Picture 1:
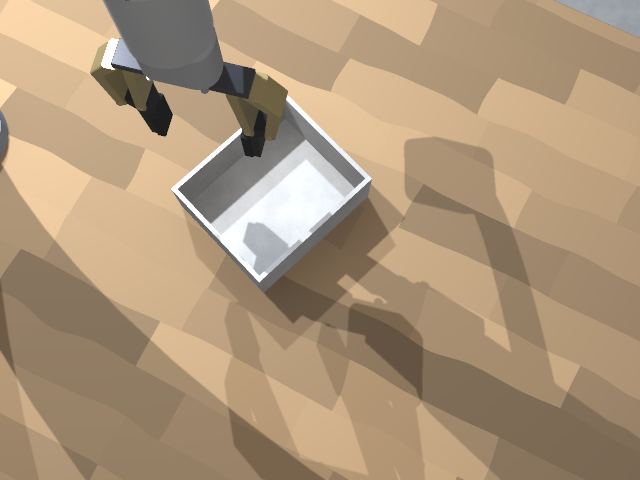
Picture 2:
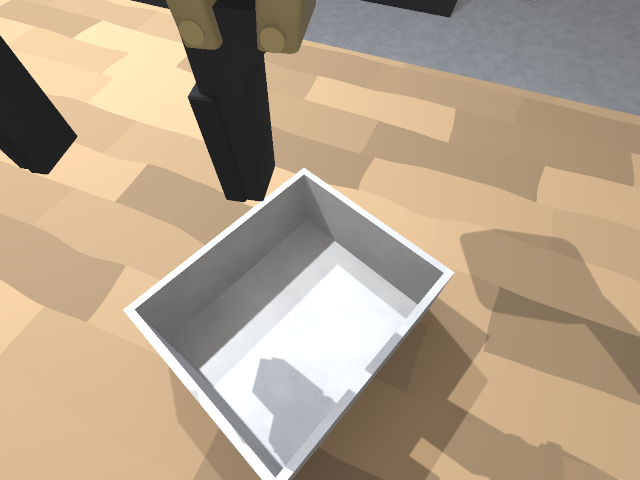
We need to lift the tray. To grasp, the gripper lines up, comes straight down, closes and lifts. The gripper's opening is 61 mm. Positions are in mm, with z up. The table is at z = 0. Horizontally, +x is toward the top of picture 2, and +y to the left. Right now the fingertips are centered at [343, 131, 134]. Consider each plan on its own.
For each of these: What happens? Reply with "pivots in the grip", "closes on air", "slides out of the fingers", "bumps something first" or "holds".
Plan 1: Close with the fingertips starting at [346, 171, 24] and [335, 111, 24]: holds
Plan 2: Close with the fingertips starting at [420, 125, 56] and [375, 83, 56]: closes on air
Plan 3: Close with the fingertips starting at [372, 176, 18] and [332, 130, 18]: holds
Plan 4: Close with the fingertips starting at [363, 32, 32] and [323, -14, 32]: bumps something first
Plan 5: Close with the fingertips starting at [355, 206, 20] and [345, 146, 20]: bumps something first
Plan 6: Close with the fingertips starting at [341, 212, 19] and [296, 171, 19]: closes on air
